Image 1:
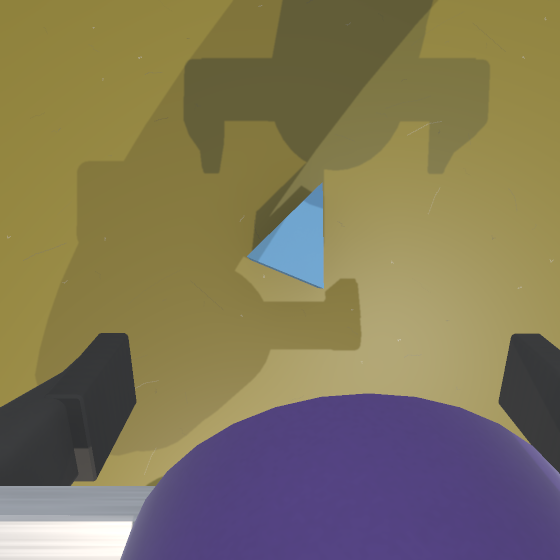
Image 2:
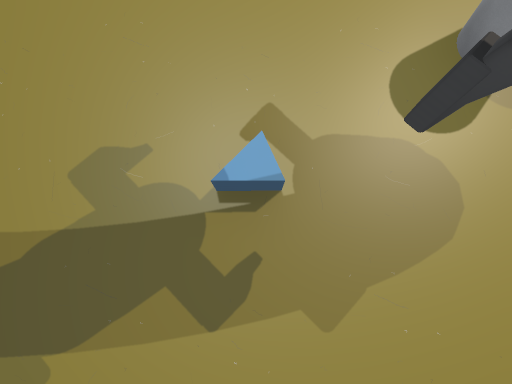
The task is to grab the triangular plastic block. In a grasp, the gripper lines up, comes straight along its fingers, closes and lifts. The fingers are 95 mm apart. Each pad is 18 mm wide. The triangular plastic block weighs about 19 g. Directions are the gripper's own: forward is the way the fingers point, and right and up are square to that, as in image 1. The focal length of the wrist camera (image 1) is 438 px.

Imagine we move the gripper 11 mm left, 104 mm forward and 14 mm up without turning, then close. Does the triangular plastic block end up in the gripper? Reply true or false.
true

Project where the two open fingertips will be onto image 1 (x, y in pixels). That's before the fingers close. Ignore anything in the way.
(176, 227) and (379, 228)
